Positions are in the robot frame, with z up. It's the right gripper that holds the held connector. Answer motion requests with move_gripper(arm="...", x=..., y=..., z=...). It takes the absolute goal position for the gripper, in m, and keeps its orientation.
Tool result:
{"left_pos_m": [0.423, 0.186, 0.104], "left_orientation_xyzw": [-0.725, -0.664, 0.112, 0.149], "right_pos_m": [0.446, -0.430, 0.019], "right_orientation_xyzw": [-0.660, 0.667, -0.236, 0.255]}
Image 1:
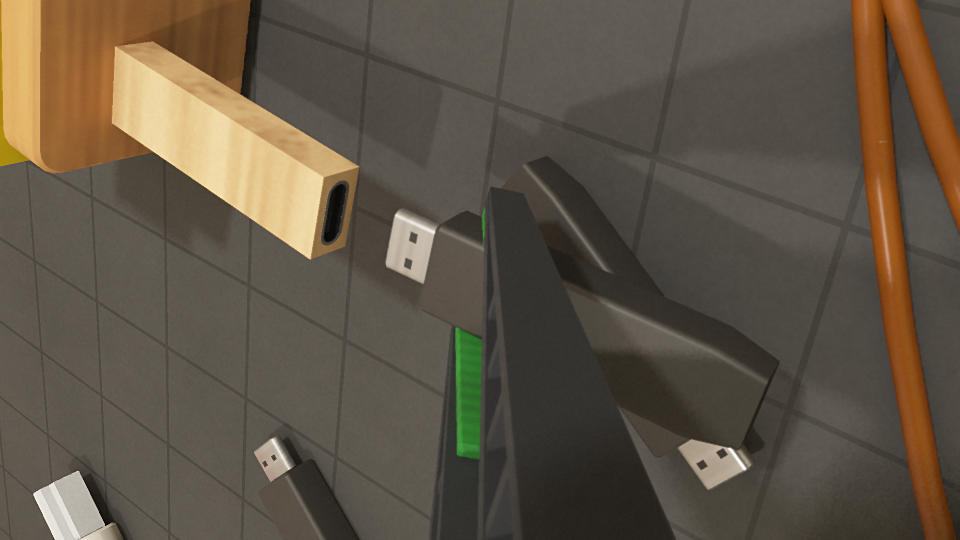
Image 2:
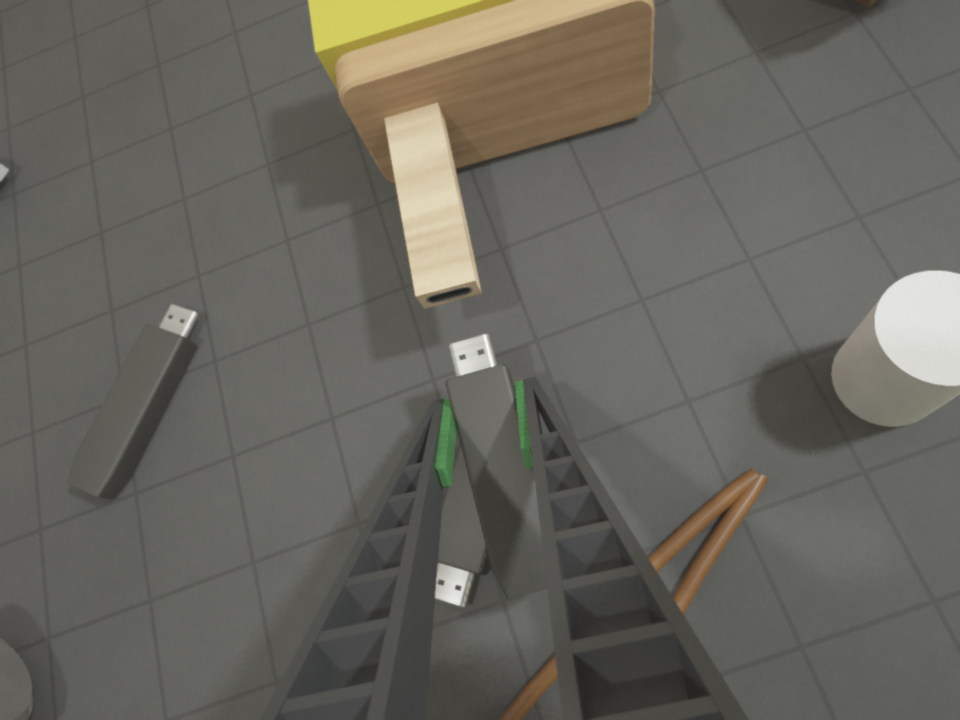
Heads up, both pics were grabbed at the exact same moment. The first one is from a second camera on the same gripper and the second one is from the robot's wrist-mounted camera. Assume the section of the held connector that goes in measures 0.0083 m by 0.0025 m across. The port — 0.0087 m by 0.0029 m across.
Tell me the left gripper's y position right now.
0.186 m
